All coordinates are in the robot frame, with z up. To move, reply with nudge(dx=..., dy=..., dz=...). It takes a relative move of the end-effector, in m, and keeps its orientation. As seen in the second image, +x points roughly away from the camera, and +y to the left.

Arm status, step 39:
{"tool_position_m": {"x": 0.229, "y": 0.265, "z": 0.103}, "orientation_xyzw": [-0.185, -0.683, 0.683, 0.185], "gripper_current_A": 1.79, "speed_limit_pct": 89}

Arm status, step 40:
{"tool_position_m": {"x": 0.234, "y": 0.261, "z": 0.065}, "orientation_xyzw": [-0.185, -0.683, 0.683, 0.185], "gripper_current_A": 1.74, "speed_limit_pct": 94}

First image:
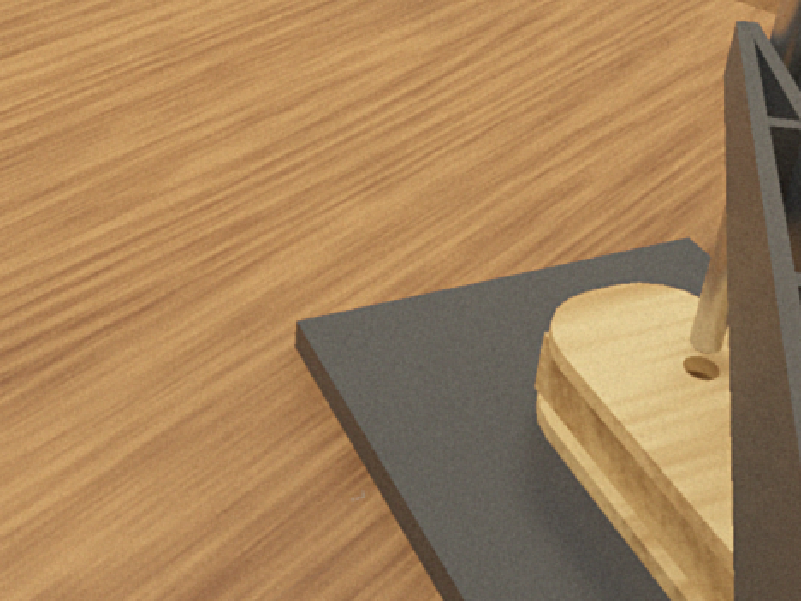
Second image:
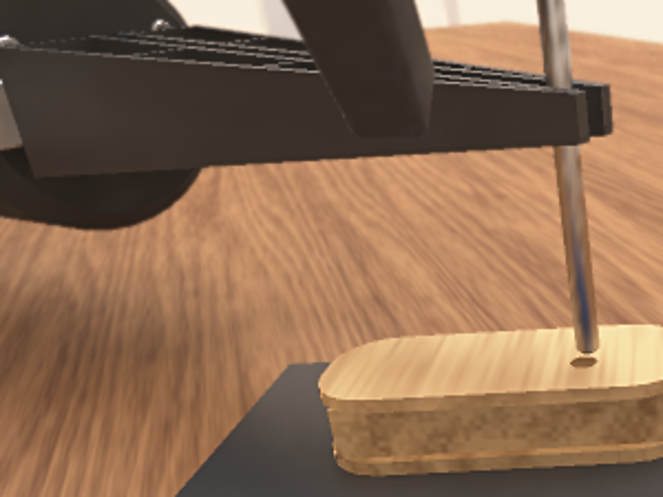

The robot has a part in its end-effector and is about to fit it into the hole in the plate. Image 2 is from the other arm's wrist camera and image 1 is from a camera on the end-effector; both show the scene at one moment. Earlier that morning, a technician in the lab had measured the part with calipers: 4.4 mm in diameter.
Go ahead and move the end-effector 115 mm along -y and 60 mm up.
nudge(dx=0.000, dy=-0.115, dz=0.060)

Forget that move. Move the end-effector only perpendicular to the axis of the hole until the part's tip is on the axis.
nudge(dx=0.001, dy=0.001, dz=0.000)

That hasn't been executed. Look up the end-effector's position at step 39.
{"x": 0.229, "y": 0.265, "z": 0.103}
